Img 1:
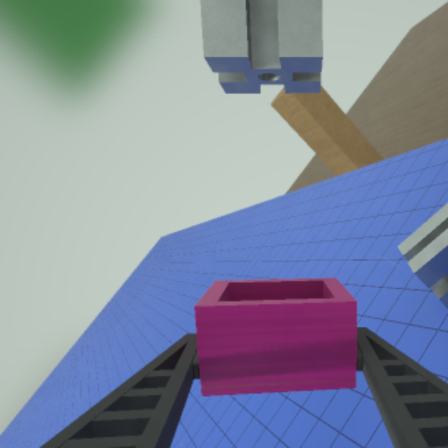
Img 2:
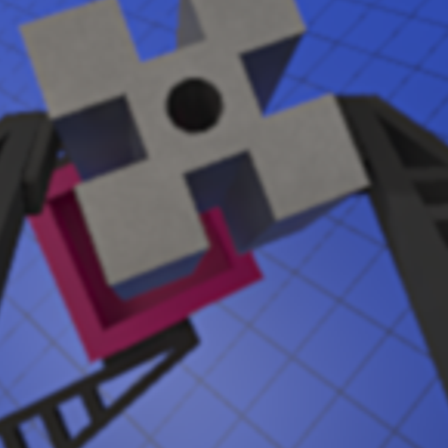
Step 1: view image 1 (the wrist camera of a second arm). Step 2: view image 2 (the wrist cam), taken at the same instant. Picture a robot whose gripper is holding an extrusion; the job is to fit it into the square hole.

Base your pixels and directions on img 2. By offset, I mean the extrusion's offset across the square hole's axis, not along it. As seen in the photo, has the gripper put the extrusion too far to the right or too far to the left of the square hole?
It has put it too far to the right.
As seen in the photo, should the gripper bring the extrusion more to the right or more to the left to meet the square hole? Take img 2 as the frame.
It should bring it more to the left.
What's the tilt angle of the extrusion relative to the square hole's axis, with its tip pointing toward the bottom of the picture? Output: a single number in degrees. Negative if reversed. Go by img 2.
+1
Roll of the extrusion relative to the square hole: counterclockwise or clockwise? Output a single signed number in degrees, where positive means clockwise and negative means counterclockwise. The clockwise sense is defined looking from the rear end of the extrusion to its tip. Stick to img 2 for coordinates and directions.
+4
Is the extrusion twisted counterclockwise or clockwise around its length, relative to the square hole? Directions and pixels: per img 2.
clockwise
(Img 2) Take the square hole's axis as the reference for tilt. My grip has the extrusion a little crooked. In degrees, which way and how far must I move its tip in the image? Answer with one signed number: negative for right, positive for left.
-3°
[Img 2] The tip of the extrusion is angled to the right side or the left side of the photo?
It is angled to the left side.
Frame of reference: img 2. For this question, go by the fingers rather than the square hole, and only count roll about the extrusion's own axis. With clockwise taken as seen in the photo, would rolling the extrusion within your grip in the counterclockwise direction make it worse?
Yes
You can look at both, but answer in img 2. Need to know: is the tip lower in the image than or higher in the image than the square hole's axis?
higher
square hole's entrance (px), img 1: (276, 289)
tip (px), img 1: (268, 77)
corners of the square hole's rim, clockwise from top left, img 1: (228, 282), (323, 280), (335, 298), (217, 301)
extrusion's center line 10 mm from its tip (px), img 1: (267, 38)
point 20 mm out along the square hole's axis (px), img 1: (274, 219)
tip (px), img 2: (181, 176)
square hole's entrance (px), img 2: (140, 234)
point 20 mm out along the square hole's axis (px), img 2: (133, 226)
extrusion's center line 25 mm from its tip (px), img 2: (186, 150)
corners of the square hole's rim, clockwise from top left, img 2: (45, 200), (175, 140), (234, 267), (102, 331)
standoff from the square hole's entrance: 59.5 mm
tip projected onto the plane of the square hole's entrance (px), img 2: (187, 210)
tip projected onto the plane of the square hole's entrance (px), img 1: (276, 283)
